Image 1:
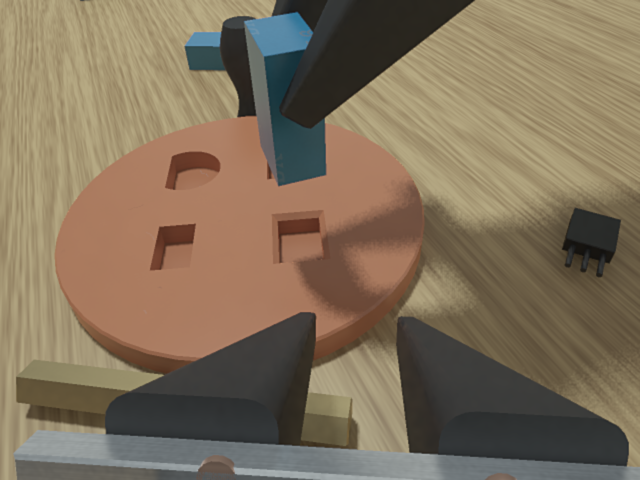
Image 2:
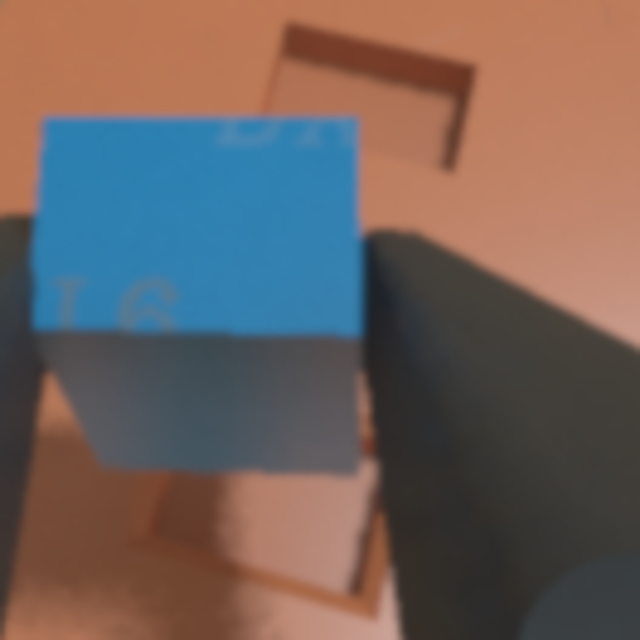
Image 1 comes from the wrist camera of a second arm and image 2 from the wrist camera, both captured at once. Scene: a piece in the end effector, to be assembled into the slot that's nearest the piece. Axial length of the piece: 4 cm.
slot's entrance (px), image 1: (299, 235)
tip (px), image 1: (292, 160)
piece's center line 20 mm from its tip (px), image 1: (287, 103)
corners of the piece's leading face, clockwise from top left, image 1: (260, 146), (305, 136), (326, 175), (278, 186)
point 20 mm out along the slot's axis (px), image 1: (296, 191)
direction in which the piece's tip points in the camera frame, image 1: [0.03, 0.71, 0.70]
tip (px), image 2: (231, 384)
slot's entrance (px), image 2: (271, 485)
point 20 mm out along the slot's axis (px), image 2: (272, 440)
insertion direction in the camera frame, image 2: [0.09, 0.48, 0.87]
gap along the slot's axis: 35.3 mm
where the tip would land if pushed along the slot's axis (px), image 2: (236, 471)
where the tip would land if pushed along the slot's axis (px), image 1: (299, 242)
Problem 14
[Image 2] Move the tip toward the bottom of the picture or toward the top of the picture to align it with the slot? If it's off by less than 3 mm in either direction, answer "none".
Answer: none
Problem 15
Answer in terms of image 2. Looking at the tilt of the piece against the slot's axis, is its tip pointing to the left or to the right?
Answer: right
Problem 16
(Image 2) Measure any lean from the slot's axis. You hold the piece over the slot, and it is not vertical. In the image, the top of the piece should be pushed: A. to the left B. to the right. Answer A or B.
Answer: B
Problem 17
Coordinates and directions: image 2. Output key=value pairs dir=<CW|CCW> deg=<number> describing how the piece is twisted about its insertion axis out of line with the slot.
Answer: dir=CCW deg=14
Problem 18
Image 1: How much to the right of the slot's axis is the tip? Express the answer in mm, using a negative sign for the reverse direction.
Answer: -0.3
